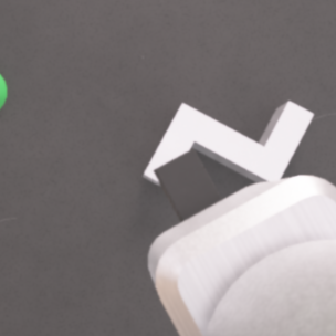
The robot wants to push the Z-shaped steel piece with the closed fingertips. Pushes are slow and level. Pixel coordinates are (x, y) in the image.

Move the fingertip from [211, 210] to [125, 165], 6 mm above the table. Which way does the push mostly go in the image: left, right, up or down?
left

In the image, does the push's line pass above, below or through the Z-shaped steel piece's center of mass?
Below it

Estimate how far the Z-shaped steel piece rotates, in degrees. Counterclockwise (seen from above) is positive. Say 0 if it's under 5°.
-26
